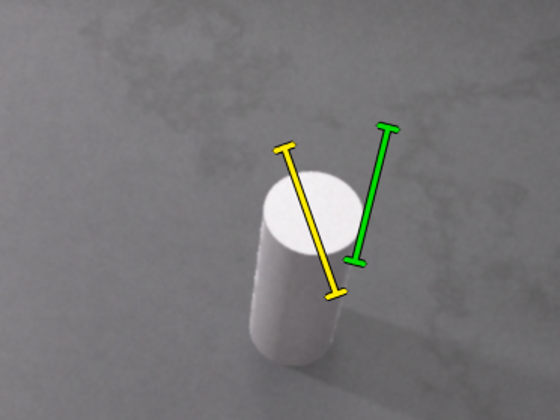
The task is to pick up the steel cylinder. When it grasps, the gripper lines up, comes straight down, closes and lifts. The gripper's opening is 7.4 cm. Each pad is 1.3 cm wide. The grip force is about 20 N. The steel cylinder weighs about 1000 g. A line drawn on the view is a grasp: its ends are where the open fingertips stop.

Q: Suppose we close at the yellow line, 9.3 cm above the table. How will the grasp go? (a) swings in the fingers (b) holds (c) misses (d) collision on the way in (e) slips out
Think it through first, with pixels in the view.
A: Open fingertips: (284, 147) and (336, 294)
Way in: clear.
The fingers overlap it by 0.7 cm from their tips.
Width at the pads: 3.9 cm
Once gripped, the pads press on it head-on.
Weight: about 1000 g
Center of mass: (301, 274), 0.1 cm horizontally from the middle of where it's gripped
The pads can hold that.
Answer: b
